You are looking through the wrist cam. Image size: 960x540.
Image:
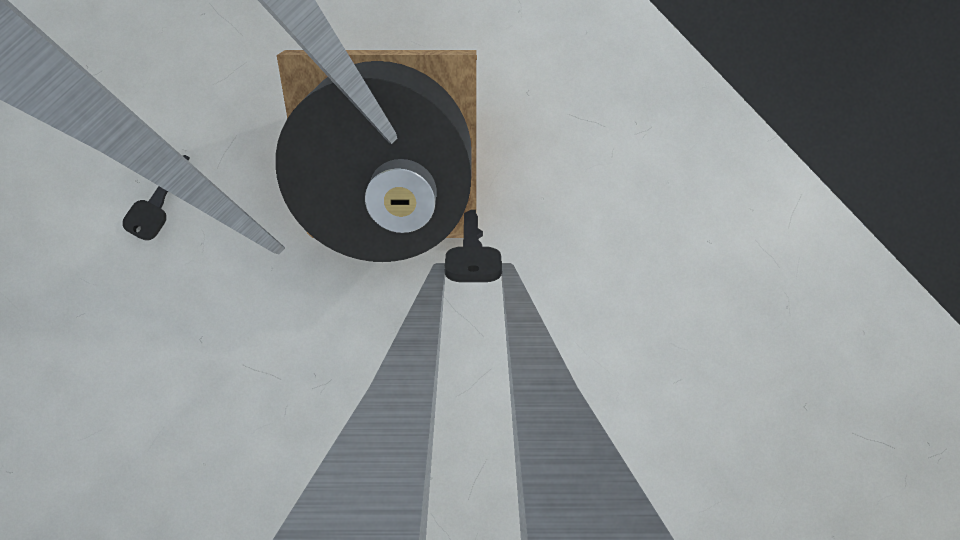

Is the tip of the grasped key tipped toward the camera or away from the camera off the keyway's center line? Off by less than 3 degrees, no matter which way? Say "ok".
ok
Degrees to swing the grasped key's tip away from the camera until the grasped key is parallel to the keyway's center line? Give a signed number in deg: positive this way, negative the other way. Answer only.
0
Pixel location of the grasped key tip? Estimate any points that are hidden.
x=473, y=211
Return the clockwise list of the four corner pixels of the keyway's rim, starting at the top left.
x=390, y=199, x=409, y=199, x=409, y=204, x=390, y=204
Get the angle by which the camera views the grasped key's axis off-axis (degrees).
25 degrees
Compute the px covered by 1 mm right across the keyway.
2.5
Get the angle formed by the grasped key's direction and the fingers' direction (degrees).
0 degrees
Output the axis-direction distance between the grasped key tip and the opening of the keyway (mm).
8.6 mm
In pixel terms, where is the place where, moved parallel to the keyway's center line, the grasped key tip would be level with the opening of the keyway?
x=473, y=202
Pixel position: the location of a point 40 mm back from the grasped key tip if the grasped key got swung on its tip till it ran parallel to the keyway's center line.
x=473, y=263
